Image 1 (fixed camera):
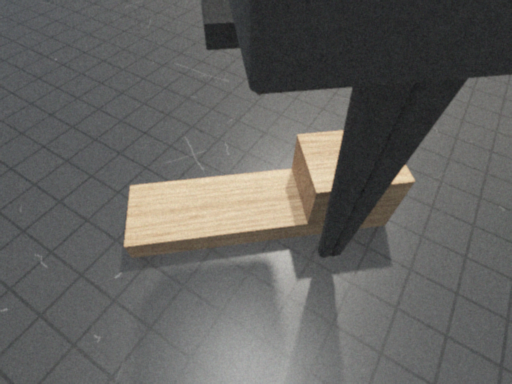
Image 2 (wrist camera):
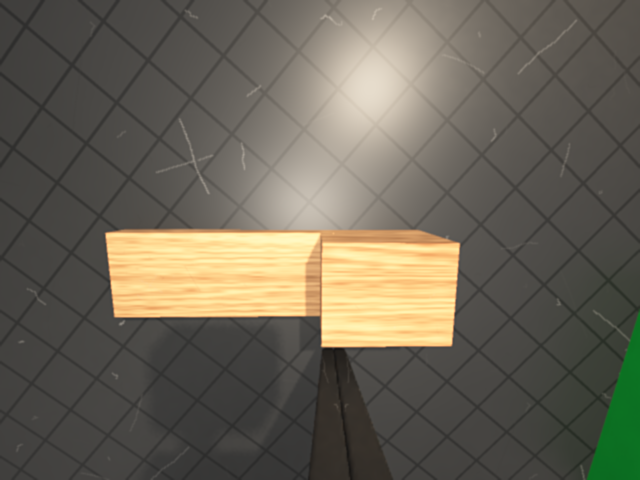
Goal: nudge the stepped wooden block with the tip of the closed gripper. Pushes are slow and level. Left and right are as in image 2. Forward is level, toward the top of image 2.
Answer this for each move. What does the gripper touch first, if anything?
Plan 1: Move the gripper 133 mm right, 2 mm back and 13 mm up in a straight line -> Nothing
